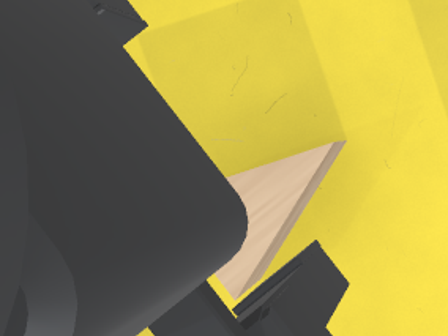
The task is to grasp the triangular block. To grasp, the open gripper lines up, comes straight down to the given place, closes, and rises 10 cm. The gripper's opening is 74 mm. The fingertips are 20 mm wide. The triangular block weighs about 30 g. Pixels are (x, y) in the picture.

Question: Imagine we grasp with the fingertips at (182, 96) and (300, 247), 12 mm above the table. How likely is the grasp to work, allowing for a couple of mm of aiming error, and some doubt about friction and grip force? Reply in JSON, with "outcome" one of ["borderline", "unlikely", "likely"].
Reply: {"outcome": "likely"}
